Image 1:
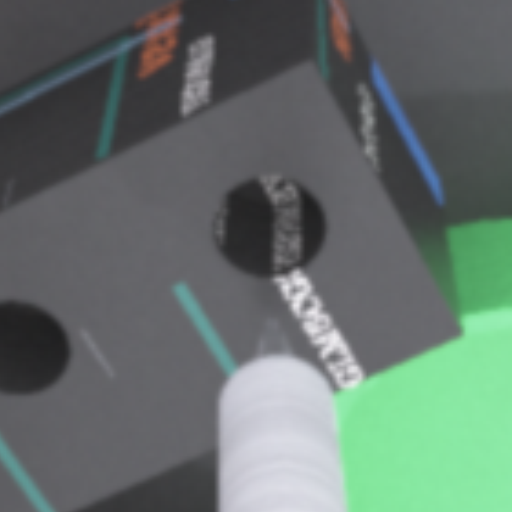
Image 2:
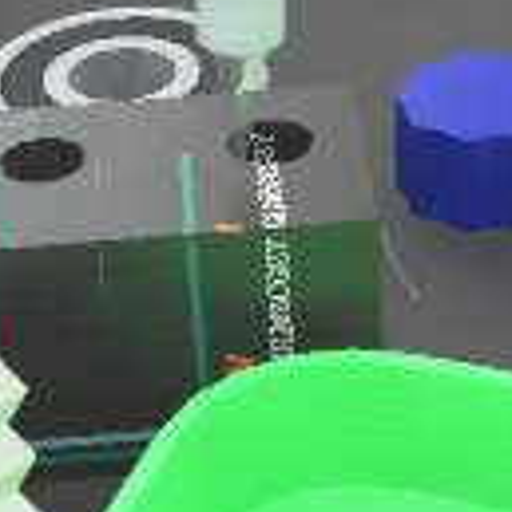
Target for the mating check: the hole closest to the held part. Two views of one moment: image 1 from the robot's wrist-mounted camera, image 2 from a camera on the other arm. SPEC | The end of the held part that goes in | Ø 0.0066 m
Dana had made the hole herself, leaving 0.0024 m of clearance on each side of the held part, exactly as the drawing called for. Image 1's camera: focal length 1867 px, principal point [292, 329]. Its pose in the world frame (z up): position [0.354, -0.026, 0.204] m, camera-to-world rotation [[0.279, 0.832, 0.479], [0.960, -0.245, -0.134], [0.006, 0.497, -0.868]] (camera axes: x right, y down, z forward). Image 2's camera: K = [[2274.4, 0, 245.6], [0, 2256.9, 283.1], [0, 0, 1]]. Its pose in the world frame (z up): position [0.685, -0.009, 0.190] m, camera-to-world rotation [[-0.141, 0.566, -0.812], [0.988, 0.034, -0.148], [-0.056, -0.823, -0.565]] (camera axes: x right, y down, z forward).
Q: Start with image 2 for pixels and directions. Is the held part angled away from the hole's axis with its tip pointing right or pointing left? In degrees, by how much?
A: left, 3°

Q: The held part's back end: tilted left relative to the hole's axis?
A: no

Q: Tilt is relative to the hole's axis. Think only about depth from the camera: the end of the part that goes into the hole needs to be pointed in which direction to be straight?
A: Away from the camera

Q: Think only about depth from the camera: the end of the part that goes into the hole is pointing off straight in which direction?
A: Toward the camera

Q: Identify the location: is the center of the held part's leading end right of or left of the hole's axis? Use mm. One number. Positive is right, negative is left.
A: -4.1

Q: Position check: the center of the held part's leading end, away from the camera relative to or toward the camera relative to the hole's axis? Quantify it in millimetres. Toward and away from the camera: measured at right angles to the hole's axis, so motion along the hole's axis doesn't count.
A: toward, 9.0 mm

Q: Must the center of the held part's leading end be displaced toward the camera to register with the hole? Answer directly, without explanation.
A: no
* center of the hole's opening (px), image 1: [269, 228]
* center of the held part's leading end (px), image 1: [272, 324]
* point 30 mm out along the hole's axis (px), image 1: [268, 385]
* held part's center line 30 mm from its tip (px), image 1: [280, 471]
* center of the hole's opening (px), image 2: [270, 142]
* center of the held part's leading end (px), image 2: [239, 167]
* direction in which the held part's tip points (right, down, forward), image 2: [0.00, 0.86, 0.52]
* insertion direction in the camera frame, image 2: [0.06, 0.82, 0.56]
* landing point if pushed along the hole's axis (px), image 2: [240, 180]
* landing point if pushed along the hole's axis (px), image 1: [272, 314]

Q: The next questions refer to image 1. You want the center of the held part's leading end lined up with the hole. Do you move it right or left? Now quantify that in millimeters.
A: left, 0.4 mm
